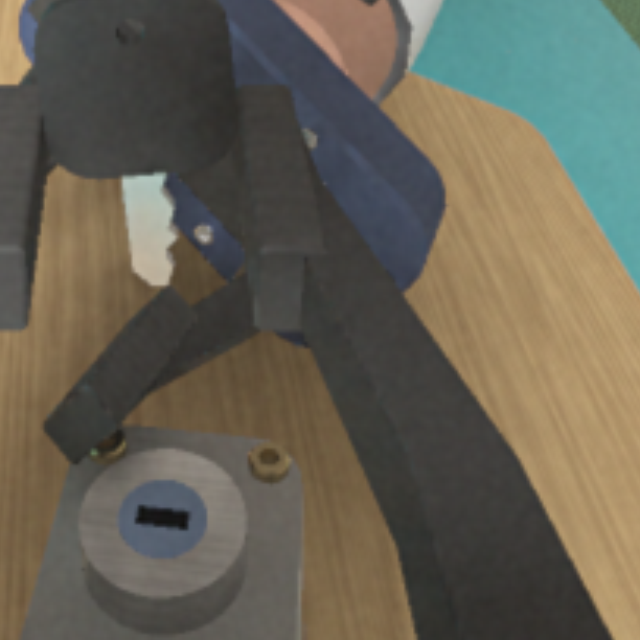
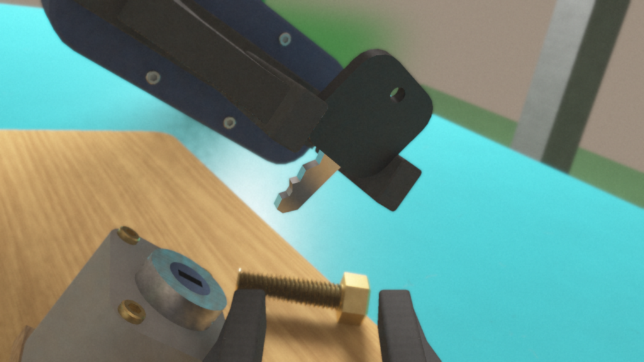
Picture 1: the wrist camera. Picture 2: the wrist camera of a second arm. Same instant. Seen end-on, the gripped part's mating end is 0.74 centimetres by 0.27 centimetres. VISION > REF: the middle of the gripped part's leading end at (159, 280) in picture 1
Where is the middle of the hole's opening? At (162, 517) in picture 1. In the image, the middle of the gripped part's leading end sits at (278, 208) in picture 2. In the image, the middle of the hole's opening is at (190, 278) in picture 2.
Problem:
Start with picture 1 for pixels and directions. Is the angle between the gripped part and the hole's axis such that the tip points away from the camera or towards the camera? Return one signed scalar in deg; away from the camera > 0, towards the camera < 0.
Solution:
-5
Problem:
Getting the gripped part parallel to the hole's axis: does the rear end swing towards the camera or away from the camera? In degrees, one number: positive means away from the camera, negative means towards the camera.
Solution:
-5
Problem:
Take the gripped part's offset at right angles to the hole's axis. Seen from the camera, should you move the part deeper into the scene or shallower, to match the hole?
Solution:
Shallower
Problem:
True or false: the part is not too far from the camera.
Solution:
False
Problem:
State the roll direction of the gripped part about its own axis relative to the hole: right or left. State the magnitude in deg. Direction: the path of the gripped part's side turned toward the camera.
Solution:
10° right
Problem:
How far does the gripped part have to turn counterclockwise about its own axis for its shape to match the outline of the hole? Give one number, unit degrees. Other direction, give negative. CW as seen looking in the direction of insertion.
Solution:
-10
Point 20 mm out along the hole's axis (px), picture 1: (157, 412)
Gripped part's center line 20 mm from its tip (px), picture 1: (145, 159)
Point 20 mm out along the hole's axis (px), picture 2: (234, 223)
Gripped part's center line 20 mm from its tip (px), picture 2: (334, 152)
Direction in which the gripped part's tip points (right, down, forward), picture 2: [-0.70, 0.70, 0.15]
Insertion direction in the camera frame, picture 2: [-0.63, 0.77, 0.12]
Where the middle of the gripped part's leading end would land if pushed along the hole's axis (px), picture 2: (199, 305)
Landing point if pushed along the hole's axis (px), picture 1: (168, 448)
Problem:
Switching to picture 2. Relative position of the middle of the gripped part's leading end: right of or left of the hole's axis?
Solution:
Right
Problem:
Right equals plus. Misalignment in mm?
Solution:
6.4 mm
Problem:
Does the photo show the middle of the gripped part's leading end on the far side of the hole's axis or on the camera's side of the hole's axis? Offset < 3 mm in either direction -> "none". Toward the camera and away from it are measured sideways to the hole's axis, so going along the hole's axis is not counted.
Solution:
Camera's side
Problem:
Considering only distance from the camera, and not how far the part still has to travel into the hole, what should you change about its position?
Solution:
Move it farther from the camera
